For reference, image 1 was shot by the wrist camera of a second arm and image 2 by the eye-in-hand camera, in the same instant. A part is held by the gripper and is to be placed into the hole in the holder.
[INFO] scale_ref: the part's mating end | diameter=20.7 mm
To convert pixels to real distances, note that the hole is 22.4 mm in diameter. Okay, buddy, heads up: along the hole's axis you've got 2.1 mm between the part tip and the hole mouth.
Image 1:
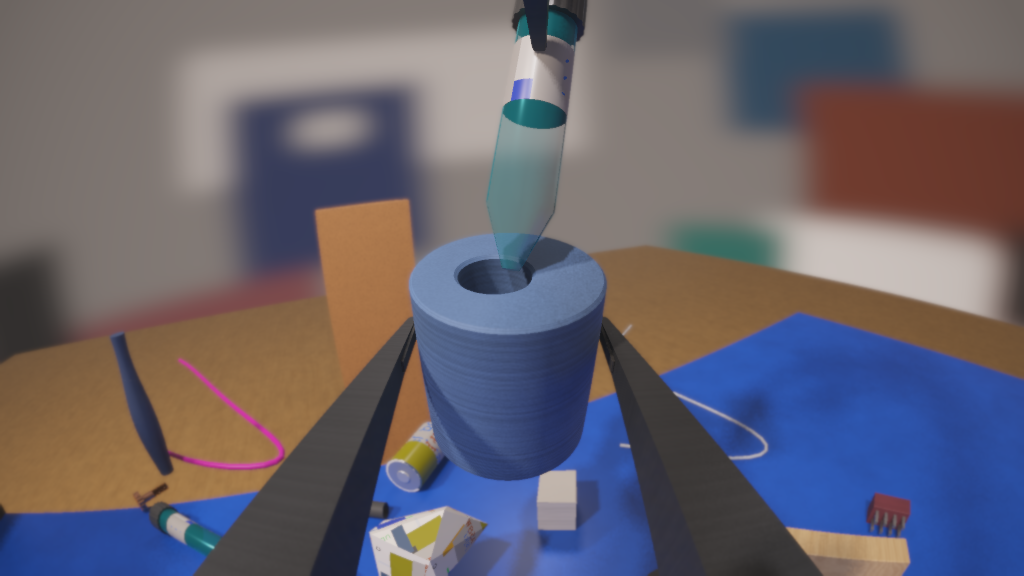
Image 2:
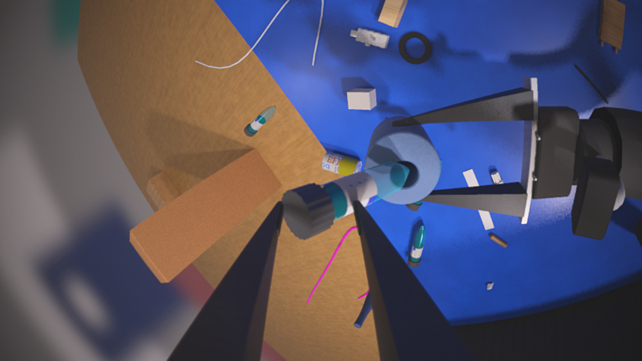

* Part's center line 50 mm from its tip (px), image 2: (363, 188)
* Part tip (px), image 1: (510, 269)
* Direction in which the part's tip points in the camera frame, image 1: [-0.15, 0.99, -0.04]
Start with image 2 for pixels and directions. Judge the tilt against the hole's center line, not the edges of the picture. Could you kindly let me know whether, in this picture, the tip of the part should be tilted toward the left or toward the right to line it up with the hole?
The tip should be tilted toward the left.
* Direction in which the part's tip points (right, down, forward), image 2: [0.76, -0.25, 0.60]
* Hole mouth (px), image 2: (404, 175)
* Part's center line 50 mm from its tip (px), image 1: (534, 114)
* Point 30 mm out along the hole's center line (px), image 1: (493, 174)
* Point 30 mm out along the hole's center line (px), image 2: (406, 193)
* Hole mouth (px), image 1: (494, 272)
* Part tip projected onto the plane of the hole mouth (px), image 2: (406, 169)
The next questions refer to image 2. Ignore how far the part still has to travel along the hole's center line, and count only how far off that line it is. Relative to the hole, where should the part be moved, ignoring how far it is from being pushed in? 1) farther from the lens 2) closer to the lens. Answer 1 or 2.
1
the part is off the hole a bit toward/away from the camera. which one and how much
toward, 4.7 mm
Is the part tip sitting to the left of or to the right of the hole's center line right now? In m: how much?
Right, 0.0021 m
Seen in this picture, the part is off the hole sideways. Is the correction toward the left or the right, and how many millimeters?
Toward the left, 2.1 mm
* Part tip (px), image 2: (406, 170)
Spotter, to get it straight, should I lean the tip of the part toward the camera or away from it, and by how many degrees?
Toward the camera, 12.0°
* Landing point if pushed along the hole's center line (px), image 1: (510, 275)
